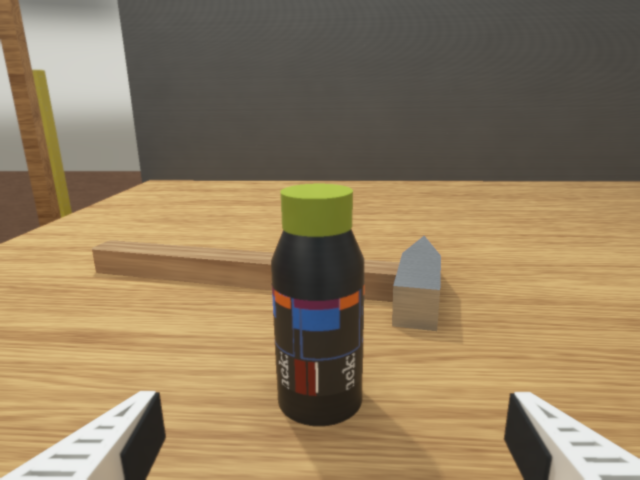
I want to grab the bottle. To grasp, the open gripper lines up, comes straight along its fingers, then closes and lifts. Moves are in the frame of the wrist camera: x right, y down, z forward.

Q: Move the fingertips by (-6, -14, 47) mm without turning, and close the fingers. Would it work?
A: No

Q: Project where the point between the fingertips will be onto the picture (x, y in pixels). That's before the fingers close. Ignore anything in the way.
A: (315, 333)

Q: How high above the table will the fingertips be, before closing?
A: 41 mm

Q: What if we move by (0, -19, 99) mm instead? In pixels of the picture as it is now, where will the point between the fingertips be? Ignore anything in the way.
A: (327, 302)

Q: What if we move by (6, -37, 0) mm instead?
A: (354, 284)

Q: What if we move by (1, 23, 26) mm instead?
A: (333, 453)

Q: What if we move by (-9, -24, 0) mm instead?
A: (302, 332)
